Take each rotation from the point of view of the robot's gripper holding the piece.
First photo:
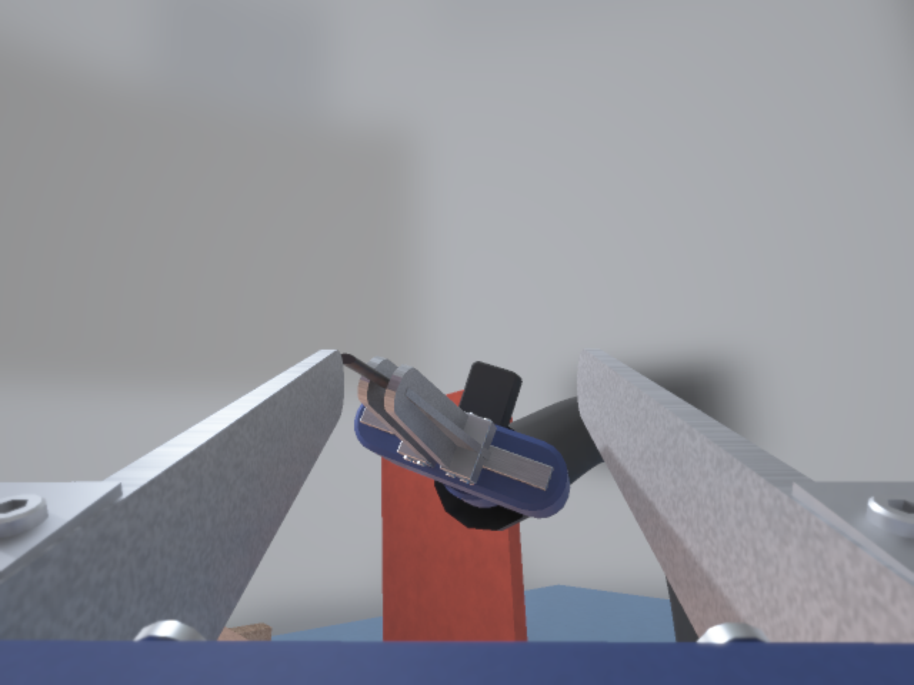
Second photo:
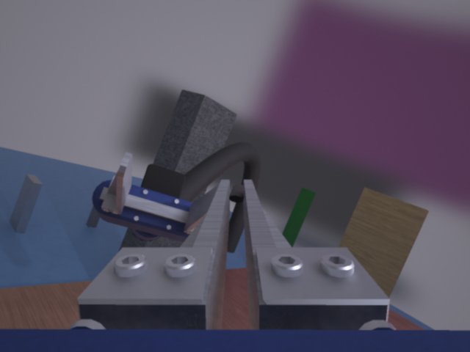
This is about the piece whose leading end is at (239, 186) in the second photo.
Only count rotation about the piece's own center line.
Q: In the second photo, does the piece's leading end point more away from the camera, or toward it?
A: Away

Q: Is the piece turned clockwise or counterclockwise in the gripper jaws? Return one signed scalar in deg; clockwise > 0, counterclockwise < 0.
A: 10

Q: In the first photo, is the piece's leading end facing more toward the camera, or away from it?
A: Toward
